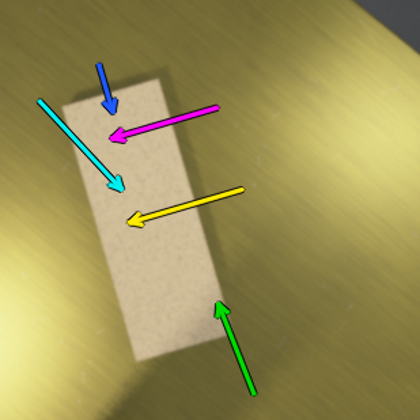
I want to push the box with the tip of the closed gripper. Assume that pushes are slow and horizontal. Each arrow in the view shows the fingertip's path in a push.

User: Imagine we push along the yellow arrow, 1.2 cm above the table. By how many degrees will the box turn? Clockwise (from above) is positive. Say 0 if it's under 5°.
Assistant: 0
